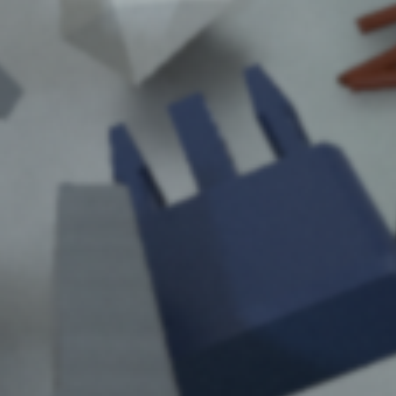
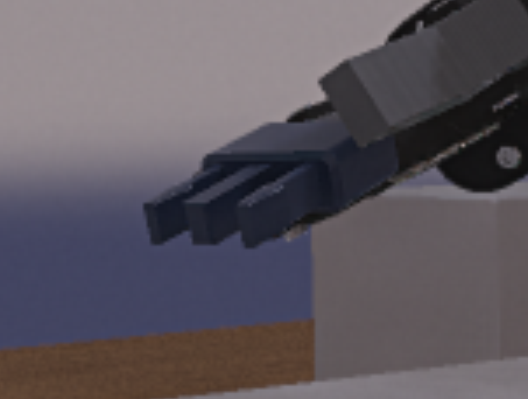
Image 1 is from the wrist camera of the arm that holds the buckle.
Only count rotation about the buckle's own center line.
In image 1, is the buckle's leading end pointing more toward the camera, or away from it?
away
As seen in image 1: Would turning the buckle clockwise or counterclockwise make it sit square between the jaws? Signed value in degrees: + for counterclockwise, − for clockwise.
-28
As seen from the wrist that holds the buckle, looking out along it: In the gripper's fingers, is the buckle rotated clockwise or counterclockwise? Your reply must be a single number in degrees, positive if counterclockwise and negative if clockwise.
+28
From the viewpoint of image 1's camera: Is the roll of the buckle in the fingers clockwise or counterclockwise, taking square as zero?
counterclockwise
